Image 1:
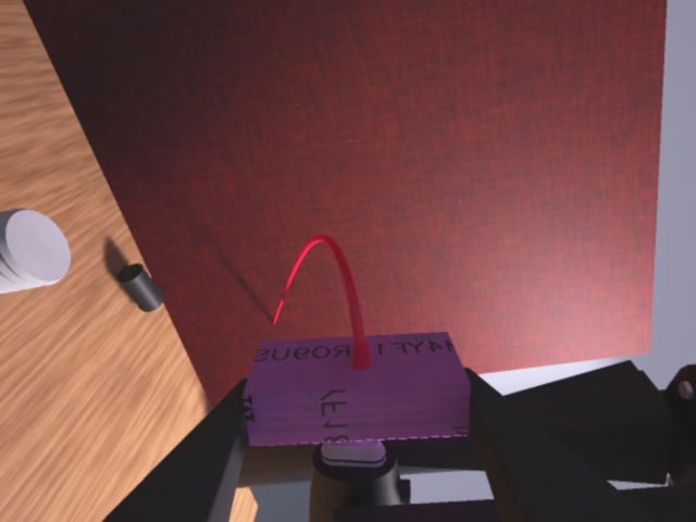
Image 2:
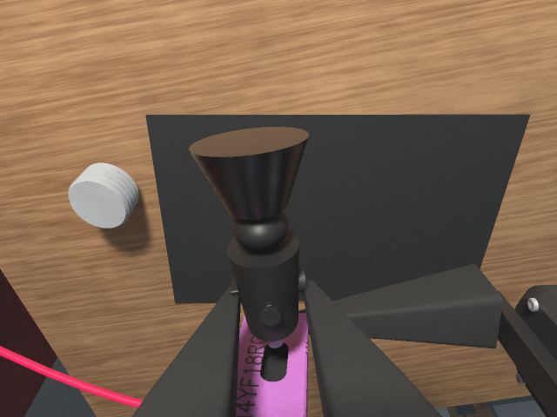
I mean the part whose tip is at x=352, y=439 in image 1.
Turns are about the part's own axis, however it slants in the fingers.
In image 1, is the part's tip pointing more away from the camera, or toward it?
toward
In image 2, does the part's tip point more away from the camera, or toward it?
away
